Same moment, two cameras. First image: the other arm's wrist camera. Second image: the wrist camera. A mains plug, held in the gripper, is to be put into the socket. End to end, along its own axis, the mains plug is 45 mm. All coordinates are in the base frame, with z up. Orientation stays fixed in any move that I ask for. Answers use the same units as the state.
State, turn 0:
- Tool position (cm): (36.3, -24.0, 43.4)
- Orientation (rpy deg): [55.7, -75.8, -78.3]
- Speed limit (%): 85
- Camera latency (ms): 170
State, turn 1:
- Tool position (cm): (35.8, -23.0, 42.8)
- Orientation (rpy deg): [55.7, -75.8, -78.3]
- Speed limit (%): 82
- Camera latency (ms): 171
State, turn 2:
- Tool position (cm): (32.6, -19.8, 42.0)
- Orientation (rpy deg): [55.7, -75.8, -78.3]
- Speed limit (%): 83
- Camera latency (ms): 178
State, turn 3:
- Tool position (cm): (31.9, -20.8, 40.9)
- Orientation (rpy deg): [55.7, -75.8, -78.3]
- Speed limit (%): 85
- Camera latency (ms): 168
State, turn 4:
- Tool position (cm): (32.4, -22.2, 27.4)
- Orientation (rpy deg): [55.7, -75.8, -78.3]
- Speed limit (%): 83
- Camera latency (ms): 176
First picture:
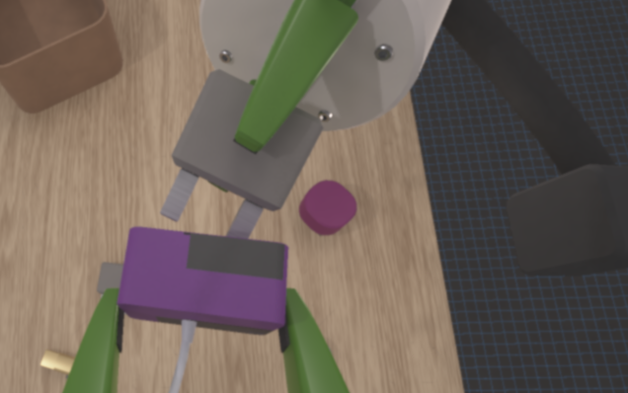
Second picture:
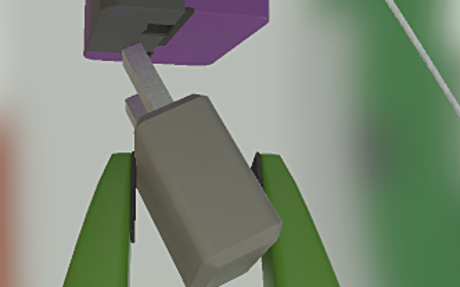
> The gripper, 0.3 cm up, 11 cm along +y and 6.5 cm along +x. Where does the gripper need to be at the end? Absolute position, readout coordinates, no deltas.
(38.9, -11.2, 27.7)
